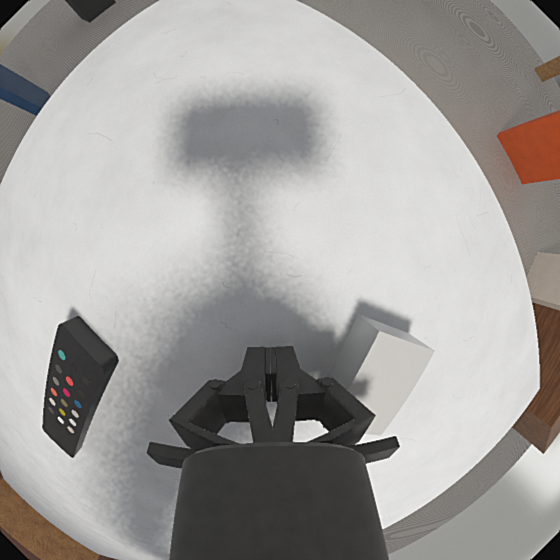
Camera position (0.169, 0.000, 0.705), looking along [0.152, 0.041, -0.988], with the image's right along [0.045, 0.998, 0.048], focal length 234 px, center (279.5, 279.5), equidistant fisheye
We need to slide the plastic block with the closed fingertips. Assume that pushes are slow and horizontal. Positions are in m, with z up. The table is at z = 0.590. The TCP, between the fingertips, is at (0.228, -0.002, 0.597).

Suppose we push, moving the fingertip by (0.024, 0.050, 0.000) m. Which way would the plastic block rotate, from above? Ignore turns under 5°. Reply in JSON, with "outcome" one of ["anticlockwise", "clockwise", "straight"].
{"outcome": "anticlockwise"}

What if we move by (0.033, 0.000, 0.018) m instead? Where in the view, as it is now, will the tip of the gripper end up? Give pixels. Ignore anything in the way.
(275, 431)

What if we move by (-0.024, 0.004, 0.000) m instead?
(275, 319)
